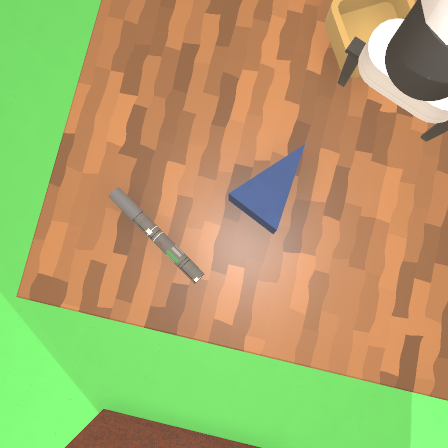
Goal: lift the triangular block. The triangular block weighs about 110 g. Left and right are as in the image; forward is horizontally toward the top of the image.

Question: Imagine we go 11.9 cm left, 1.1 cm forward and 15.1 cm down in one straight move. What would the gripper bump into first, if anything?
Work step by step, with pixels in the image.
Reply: Path of the gripper's tip: (382, 110) to (237, 148)
Height above the table: 16.1 cm to 1.0 cm
After 15.4 cm, a finger hits the triangular block at (289, 163).
Answer: The triangular block
